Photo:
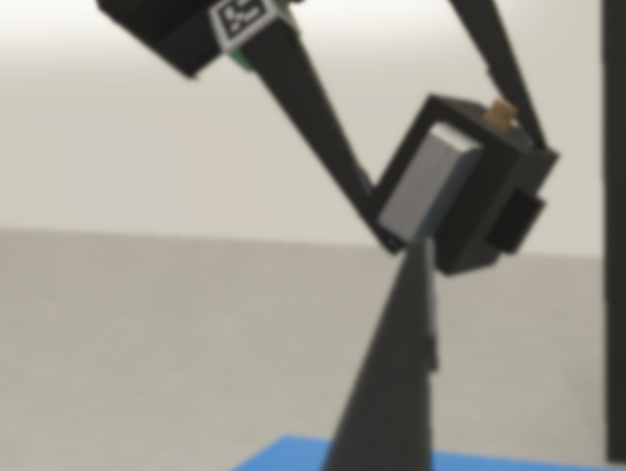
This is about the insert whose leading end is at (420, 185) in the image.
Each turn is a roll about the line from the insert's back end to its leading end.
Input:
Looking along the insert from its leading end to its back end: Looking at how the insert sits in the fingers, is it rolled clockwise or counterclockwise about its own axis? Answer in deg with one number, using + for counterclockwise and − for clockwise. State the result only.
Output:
23.0
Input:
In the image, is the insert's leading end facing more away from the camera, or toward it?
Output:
toward
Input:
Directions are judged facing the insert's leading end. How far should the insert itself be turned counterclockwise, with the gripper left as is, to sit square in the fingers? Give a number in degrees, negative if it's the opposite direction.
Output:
-23.0
